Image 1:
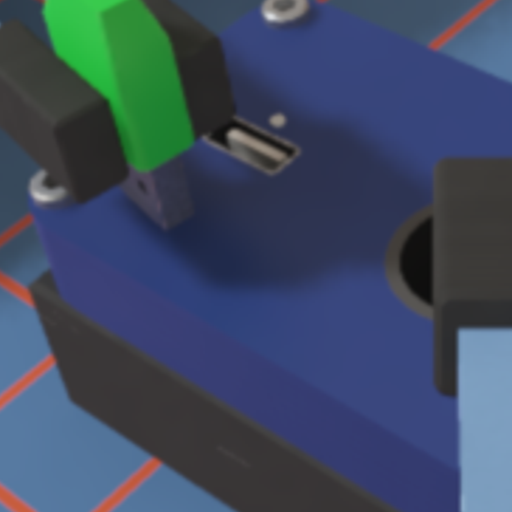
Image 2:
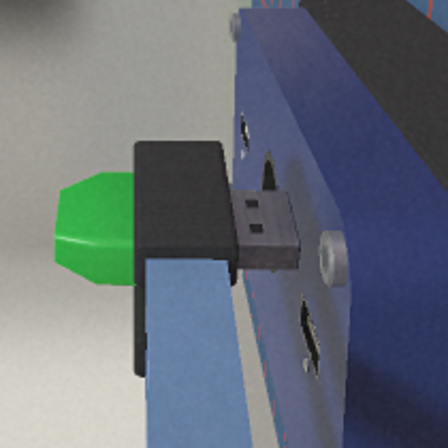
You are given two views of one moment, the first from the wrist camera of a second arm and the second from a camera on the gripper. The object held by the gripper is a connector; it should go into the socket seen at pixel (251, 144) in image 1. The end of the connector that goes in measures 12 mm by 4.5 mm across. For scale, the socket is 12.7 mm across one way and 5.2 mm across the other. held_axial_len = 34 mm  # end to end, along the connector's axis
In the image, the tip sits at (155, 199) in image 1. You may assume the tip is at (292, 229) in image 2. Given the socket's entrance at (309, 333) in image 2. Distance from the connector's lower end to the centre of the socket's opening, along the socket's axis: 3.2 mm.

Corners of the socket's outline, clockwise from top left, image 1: (204, 137), (230, 116), (299, 150), (272, 173)
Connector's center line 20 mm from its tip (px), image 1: (120, 78)
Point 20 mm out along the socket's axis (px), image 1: (226, 24)
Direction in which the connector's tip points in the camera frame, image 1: [0.08, 0.70, 0.71]
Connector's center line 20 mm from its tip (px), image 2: (153, 226)
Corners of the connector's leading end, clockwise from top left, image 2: (287, 189), (301, 246), (298, 271), (285, 214)
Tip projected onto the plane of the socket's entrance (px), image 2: (315, 229)
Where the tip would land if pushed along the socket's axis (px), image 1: (160, 217)
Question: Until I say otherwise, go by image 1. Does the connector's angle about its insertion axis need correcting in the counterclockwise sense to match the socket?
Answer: Yes.
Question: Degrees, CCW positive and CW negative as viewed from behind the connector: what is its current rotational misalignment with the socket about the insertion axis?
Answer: -12°
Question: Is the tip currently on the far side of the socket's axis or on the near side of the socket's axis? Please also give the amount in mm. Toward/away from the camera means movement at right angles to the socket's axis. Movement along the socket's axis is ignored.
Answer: Near side, 10.0 mm
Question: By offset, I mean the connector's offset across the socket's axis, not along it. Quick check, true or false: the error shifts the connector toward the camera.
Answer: True
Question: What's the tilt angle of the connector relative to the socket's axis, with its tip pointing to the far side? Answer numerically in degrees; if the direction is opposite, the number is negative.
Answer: 1
